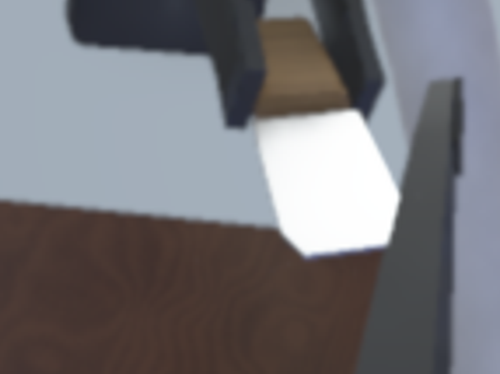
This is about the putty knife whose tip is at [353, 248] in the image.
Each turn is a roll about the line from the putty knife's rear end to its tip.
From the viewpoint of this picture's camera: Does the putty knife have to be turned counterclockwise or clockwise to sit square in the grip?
clockwise
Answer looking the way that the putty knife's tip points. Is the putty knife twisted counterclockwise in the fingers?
no
